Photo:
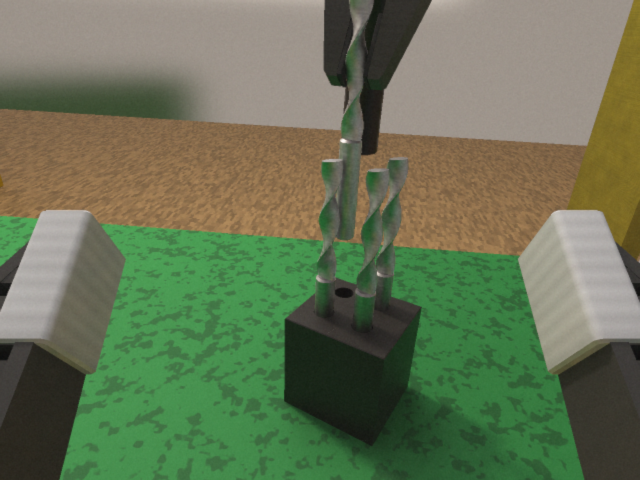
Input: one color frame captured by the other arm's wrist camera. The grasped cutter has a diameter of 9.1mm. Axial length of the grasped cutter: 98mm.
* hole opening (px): [344, 292]
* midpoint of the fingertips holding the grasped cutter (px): [354, 82]
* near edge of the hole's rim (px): [343, 298]
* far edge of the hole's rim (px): [344, 287]
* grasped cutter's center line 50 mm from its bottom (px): [352, 124]
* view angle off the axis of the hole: 57°
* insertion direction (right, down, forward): [-0.04, 0.89, 0.46]
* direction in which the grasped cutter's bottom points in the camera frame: [-0.04, 0.89, 0.46]
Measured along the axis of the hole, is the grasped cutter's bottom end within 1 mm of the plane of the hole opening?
no
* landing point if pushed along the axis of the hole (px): [338, 305]
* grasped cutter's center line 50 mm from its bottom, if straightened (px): [352, 124]
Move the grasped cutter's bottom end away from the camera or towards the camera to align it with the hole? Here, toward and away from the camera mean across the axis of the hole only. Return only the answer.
away
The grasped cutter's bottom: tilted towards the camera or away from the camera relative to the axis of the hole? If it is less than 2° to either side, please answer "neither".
neither
